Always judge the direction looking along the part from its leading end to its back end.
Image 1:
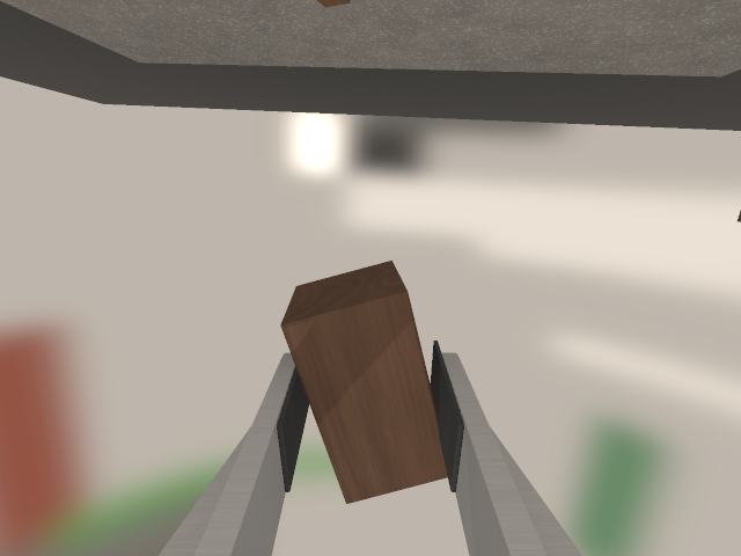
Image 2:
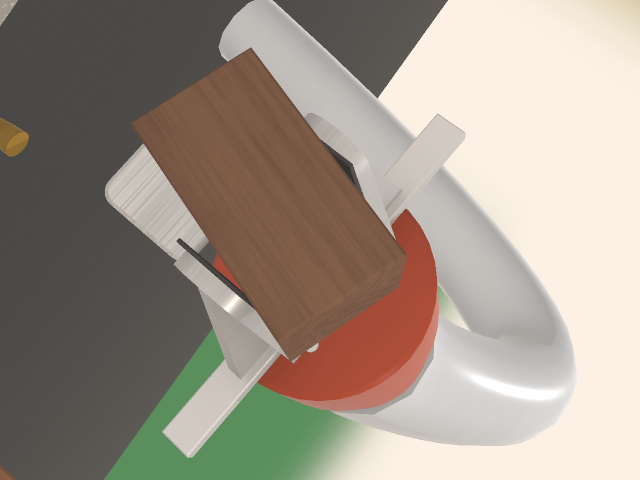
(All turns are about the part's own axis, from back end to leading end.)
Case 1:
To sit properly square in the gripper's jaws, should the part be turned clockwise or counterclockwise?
counterclockwise
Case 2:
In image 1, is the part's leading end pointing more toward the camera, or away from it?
away
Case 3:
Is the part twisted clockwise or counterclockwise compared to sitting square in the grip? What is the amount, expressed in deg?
14° clockwise
